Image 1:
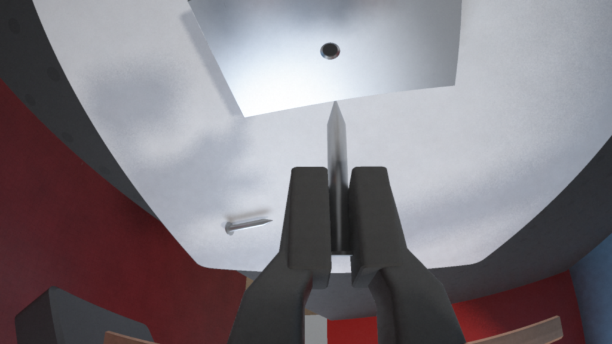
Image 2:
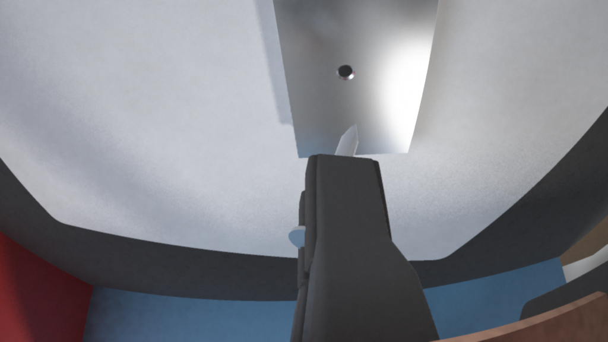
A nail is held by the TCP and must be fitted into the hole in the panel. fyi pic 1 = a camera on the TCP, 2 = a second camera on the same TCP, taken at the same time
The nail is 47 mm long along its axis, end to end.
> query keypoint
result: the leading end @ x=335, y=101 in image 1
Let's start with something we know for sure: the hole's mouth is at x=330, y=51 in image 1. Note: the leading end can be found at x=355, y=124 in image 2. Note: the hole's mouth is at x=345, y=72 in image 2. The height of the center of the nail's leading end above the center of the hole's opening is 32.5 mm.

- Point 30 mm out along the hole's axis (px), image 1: x=335, y=96
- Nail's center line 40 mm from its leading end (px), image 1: x=338, y=231
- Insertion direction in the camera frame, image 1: [0.01, -0.79, 0.61]
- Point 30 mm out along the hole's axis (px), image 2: x=354, y=119
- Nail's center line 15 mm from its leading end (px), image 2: x=344, y=154
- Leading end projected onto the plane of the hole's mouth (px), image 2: x=345, y=72
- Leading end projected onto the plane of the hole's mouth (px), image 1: x=329, y=51

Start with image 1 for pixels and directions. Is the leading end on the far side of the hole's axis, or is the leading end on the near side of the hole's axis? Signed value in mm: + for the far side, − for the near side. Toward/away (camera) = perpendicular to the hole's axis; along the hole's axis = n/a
0.0

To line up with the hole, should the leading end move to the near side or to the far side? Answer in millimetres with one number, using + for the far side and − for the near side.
0.0

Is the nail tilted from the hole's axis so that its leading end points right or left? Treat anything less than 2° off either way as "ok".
Right

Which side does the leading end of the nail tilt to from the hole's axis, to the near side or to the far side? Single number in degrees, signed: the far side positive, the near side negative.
-19

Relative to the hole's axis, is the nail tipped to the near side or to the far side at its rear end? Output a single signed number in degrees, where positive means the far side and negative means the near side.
19
